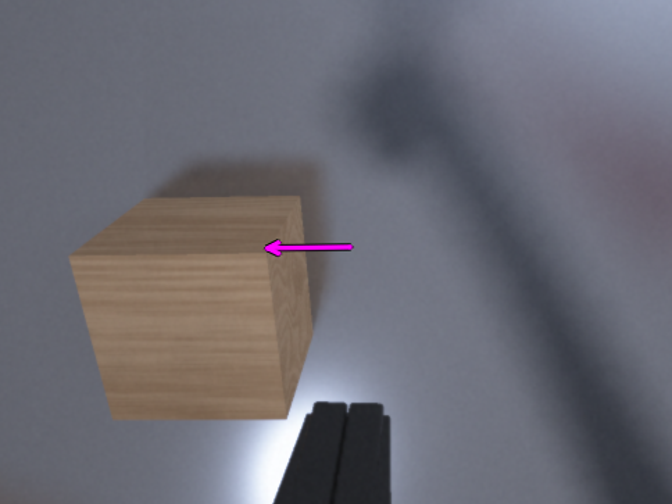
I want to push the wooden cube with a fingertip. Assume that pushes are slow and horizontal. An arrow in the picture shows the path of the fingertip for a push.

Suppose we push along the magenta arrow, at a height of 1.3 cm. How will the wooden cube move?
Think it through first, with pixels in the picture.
The push goes from [350, 247] to [267, 248].
In the picture, it goes mostly left.
The center of mass is at [211, 301]. Projected to the push's height, it's at [222, 285].
The push's line passes above the center of mass.
Pushing left, above the center of mass, turns it counterclockwise.
Answer: It slides, and turns counterclockwise by about 10° (seen from above).
